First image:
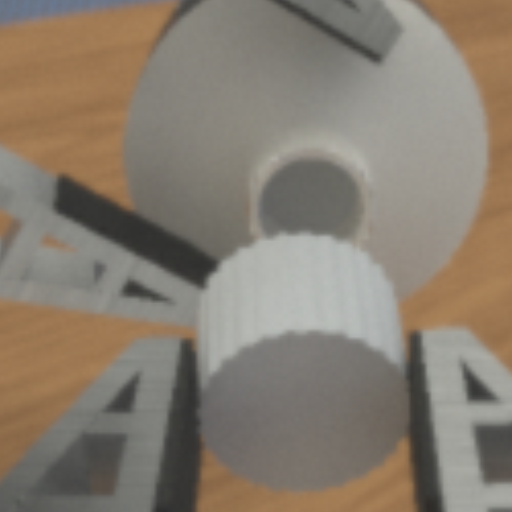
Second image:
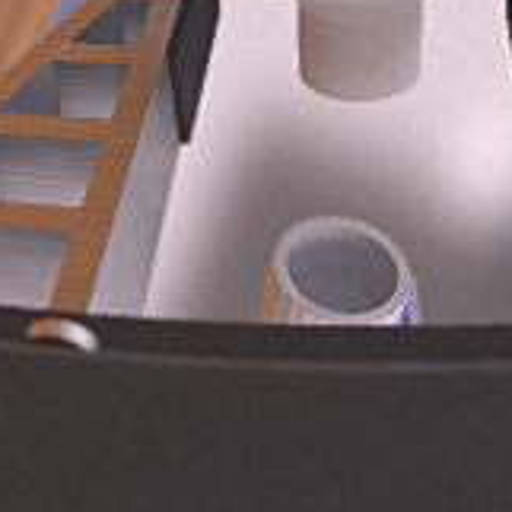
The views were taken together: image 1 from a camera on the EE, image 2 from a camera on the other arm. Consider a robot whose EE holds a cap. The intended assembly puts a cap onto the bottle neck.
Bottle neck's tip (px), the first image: [311, 209]
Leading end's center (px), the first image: [296, 315]
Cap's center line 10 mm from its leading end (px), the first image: [302, 383]
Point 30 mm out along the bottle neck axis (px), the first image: [319, 297]
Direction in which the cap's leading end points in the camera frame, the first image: [-0.10, -0.56, 0.82]
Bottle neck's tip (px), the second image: [360, 72]
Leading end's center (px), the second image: [342, 268]
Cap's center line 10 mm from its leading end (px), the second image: [327, 309]
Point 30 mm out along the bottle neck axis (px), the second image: [360, 258]
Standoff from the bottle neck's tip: 31.0 mm
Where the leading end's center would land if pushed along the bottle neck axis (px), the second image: [340, 76]
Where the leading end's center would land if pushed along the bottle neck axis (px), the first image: [292, 221]

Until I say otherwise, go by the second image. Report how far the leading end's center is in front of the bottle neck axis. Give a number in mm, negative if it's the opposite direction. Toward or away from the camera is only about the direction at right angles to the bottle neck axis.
+1.0

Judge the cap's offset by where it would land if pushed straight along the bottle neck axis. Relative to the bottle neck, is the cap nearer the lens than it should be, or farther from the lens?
Nearer

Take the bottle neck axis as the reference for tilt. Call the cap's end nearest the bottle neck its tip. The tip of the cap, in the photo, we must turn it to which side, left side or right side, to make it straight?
left

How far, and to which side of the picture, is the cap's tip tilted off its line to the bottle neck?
13.1° to the right

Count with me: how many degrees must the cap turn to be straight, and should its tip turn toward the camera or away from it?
11.5 degrees, away from the camera.
